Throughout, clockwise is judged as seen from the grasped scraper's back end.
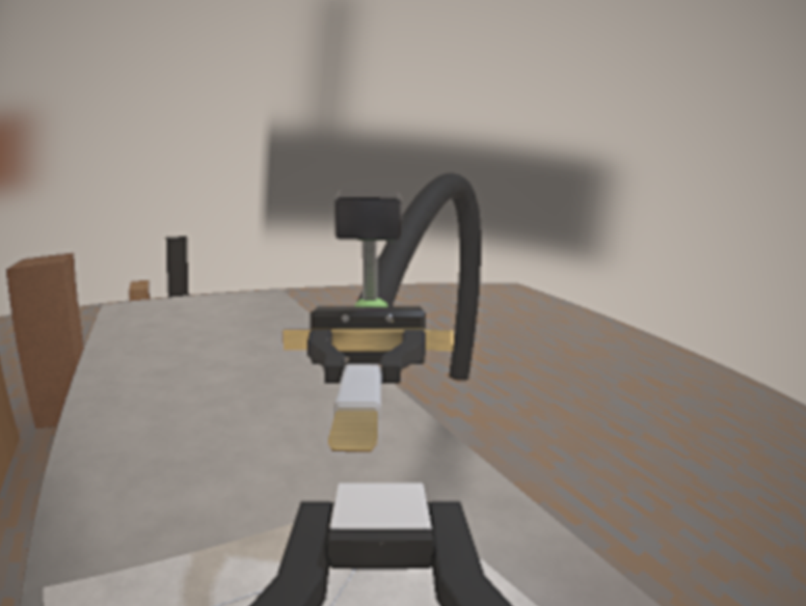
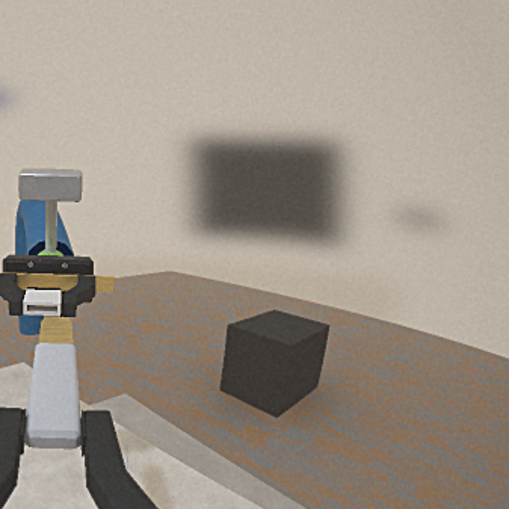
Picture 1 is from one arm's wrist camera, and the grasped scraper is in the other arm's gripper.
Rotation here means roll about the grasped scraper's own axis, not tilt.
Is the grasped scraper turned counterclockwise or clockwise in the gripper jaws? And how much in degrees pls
0°
